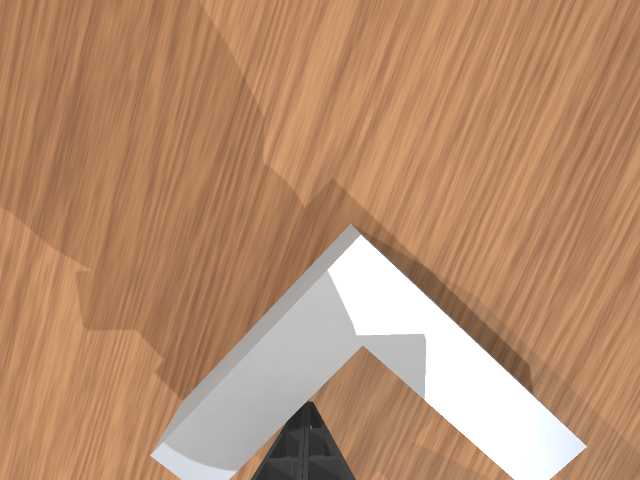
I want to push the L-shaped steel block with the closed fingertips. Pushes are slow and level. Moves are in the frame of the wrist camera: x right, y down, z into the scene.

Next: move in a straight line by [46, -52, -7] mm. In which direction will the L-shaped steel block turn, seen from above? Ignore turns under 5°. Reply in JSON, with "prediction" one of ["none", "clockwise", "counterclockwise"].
{"prediction": "none"}

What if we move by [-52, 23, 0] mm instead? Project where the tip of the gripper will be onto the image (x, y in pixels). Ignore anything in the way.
[190, 463]

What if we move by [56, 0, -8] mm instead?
[436, 420]
